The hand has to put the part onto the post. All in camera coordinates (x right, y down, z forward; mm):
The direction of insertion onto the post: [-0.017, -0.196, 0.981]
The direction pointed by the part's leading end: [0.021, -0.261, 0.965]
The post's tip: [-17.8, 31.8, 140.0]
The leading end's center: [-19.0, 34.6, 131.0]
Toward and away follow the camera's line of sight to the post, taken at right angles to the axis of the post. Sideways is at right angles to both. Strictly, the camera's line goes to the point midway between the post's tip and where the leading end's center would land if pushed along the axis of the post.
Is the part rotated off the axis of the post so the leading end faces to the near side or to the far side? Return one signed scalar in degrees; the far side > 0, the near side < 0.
-4
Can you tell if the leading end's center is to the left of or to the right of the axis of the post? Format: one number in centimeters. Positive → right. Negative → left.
-0.1
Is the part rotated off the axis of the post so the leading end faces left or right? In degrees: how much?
right, 1 degree
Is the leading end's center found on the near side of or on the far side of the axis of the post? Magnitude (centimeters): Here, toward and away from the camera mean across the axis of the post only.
far side, 0.1 cm
